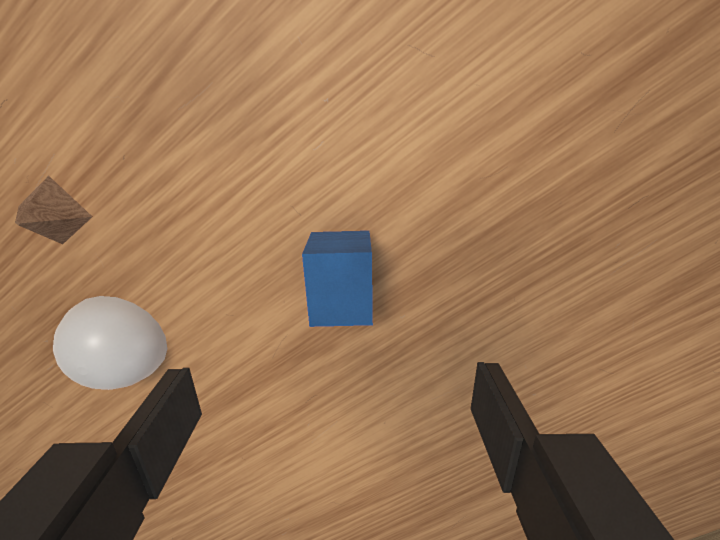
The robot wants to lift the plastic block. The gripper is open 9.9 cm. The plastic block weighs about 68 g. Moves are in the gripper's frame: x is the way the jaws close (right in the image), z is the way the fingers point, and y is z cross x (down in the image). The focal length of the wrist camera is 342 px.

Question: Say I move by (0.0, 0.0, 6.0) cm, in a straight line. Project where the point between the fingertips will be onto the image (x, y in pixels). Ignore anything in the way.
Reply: (341, 304)

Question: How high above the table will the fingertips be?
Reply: 6.4 cm

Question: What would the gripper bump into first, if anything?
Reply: Nothing
